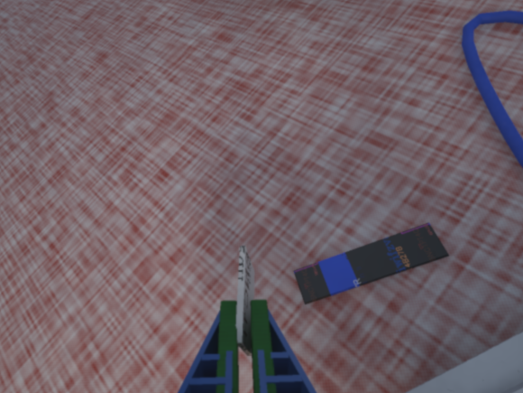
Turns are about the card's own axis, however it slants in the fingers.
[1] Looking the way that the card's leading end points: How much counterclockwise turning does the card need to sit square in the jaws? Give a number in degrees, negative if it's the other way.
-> -9
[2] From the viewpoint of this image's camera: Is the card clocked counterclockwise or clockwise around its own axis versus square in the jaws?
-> counterclockwise
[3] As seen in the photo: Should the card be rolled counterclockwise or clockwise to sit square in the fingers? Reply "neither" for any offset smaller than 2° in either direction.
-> clockwise
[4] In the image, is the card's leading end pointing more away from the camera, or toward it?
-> away
